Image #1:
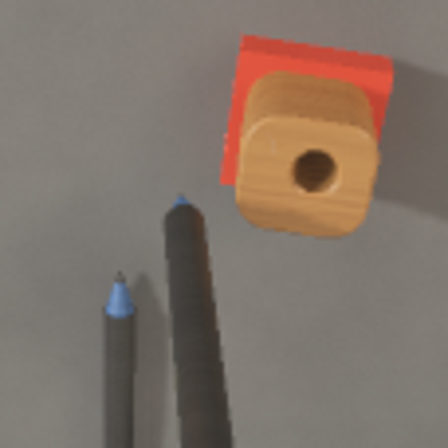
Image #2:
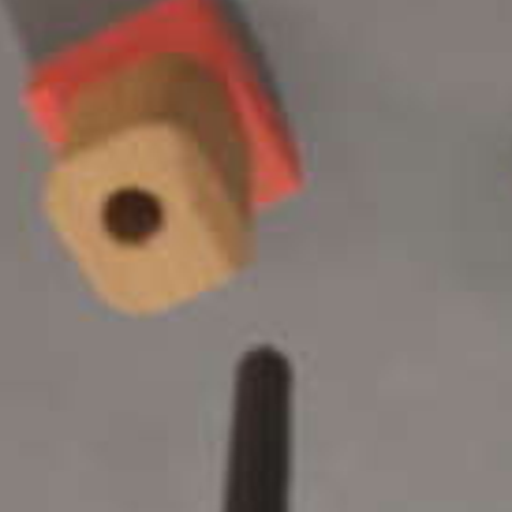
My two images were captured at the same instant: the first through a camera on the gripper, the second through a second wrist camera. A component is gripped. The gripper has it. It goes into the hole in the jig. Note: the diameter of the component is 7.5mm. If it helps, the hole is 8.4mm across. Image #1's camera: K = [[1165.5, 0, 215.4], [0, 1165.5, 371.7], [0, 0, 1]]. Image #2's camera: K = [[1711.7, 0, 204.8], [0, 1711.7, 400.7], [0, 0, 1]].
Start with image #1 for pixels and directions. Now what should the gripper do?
Tilt the component's back end 7° to the left and 5° toward the viewer, pivoting on its leading end. Move the component 25 mm to the right and 5 mm toward the viewer. Then slide it straight in.
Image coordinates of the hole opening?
(315, 174)
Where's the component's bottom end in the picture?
(181, 195)
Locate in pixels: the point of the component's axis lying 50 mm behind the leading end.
(197, 355)
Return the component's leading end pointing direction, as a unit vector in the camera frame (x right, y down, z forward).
[-0.07, -0.61, 0.79]
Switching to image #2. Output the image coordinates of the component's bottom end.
(265, 345)
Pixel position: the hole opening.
(132, 217)
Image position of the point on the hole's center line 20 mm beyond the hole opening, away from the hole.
(118, 290)
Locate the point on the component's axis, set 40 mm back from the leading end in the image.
(258, 475)
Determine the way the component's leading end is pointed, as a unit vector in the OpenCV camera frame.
[0.05, -0.40, 0.91]
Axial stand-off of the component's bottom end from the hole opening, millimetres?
3 mm
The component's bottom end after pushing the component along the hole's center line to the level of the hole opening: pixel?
(266, 336)
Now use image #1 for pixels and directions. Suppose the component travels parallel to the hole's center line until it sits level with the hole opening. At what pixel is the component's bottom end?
(182, 190)
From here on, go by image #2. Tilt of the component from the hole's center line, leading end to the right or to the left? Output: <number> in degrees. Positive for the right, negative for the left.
1
